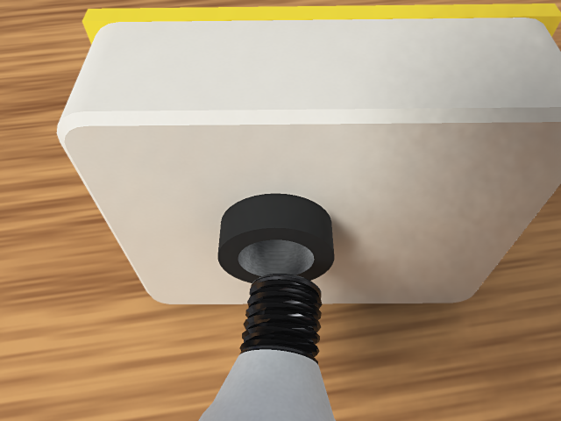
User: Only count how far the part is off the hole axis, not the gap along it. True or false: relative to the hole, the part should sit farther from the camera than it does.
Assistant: True
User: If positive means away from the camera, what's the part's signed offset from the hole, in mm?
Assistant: -1.1 mm
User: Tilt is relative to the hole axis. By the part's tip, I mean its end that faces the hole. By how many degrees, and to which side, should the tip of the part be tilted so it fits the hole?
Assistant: 6° to the left
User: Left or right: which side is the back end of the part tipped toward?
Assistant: Left
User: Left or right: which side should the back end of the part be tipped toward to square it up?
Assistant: Right
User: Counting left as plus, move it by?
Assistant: 2.4 mm
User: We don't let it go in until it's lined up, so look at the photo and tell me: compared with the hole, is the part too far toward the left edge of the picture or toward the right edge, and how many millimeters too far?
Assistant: Toward the right edge, 2.4 mm
